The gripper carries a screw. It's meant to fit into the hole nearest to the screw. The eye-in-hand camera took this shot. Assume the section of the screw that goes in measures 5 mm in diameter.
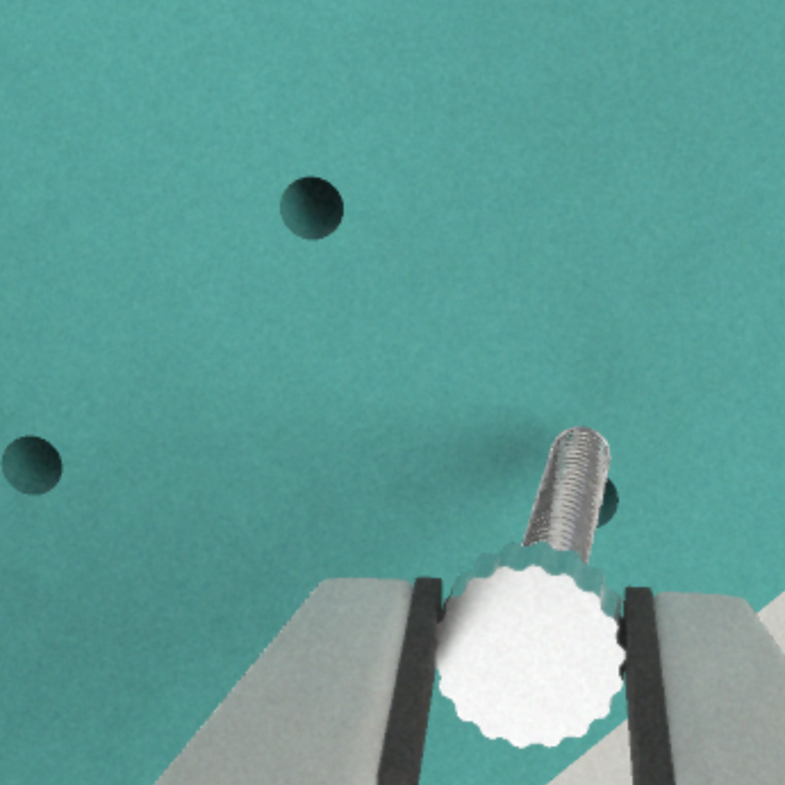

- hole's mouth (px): (586, 499)
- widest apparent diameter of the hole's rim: 64 px
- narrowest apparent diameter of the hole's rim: 60 px
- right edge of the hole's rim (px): (618, 502)
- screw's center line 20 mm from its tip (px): (557, 544)
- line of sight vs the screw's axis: 20 deg
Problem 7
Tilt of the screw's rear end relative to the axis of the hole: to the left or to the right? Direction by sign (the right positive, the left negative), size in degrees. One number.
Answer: -4
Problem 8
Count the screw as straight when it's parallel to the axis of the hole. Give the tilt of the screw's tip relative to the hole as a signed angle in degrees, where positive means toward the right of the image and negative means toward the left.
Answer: +4°
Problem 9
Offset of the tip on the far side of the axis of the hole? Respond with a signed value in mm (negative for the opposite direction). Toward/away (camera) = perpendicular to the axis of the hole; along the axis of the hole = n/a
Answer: -6
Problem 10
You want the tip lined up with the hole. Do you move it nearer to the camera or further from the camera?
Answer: further
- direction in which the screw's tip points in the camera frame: [0.14, -0.18, 0.97]
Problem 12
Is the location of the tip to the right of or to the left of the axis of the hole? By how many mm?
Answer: 1 mm left
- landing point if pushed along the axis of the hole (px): (582, 430)
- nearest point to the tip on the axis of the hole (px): (585, 525)
